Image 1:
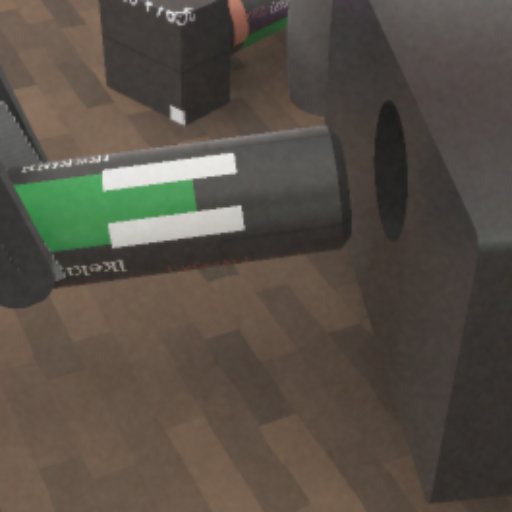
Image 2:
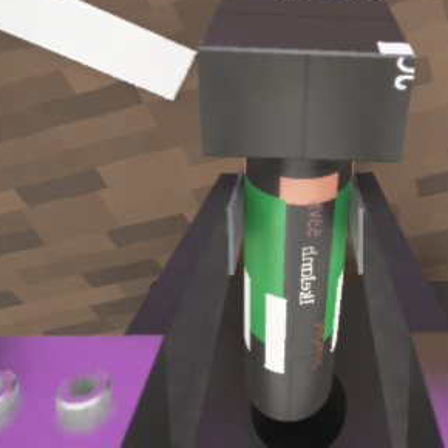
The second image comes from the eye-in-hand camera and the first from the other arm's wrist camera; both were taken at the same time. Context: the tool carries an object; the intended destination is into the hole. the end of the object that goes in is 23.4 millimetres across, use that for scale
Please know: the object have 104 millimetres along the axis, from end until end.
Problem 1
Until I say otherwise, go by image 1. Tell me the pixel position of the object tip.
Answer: [343, 186]

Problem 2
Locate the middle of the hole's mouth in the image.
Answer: [389, 172]

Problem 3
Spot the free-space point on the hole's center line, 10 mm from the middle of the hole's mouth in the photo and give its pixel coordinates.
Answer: [338, 174]

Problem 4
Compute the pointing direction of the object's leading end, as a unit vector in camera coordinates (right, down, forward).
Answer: [0.99, -0.14, 0.03]

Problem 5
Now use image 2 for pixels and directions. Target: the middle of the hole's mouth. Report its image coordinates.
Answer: [298, 403]

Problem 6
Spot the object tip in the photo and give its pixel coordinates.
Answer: [288, 381]

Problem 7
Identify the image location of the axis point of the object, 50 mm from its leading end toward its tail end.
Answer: [295, 239]

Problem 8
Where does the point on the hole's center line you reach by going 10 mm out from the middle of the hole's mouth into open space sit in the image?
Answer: [298, 383]

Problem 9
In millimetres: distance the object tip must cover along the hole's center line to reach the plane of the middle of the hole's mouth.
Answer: 9.6 mm

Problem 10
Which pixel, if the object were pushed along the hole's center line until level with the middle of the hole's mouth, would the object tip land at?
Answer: [288, 400]

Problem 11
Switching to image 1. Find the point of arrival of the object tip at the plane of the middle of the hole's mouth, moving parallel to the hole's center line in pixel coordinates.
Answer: [392, 183]

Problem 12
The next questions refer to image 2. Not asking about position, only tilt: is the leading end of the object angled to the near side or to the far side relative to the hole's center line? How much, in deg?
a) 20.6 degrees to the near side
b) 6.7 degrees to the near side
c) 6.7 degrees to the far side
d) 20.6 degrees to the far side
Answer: b

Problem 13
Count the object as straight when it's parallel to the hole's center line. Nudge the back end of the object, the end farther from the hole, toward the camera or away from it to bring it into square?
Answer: Toward the camera

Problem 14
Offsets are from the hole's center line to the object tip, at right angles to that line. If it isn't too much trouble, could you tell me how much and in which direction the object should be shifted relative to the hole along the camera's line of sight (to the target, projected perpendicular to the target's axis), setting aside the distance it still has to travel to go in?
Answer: 0.9 mm toward the camera

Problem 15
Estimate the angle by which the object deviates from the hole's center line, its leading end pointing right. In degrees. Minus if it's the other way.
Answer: -2.1

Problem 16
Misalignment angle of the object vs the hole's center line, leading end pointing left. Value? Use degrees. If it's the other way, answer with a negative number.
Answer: 2.1
